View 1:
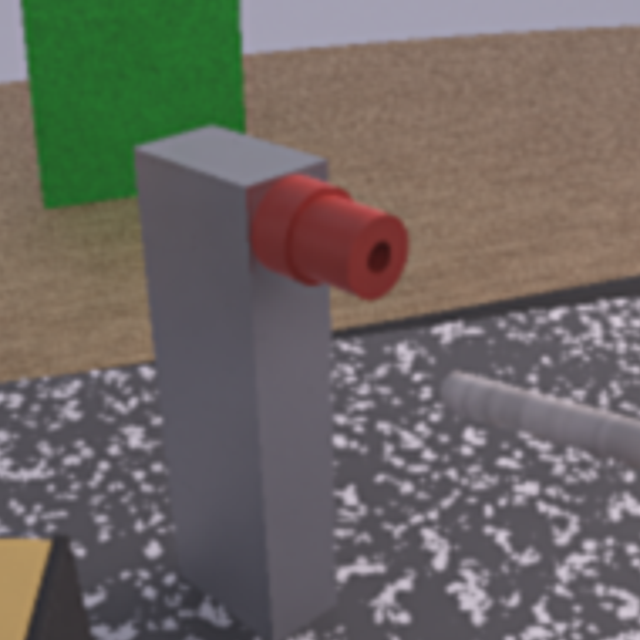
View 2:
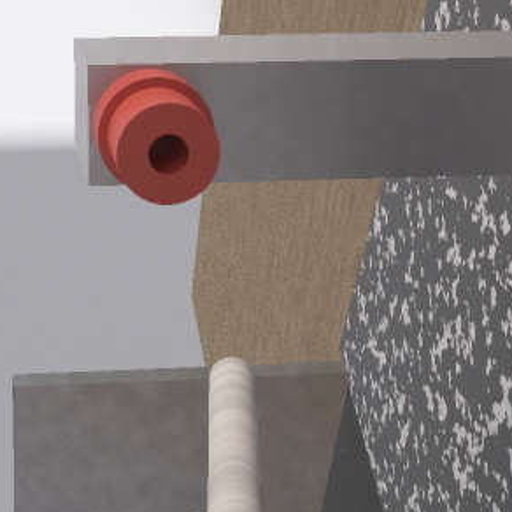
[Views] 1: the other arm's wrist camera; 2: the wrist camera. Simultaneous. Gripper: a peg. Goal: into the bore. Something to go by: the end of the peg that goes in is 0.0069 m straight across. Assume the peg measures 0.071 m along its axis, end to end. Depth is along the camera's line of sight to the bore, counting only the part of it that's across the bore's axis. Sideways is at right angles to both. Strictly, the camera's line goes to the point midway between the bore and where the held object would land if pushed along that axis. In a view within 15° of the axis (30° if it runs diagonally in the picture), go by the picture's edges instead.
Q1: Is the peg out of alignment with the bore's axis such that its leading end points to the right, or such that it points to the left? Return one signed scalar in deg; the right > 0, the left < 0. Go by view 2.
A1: 10
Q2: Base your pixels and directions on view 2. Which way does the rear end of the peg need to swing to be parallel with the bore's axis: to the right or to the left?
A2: right
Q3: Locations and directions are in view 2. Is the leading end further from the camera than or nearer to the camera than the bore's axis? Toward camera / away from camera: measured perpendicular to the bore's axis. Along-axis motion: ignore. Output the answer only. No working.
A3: further
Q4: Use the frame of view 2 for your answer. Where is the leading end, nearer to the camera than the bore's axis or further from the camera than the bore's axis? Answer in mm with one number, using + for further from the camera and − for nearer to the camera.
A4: 25
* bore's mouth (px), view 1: [379, 257]
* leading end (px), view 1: [452, 391]
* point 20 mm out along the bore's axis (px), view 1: [452, 285]
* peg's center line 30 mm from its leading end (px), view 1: [594, 431]
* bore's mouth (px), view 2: [168, 154]
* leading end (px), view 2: [231, 376]
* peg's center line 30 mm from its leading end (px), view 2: [234, 473]
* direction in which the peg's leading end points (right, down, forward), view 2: [0.08, -0.24, 0.97]
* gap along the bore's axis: 42 mm
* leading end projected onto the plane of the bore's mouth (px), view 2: [190, 290]
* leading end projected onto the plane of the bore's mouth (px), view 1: [289, 316]
